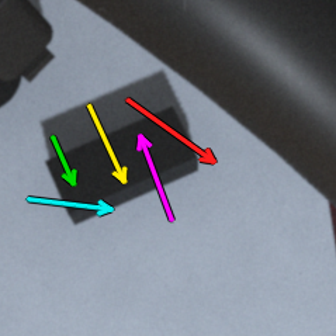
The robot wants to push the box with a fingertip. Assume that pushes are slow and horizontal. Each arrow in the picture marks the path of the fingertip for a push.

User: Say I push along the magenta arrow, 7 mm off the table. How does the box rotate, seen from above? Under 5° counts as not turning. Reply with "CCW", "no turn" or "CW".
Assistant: CCW
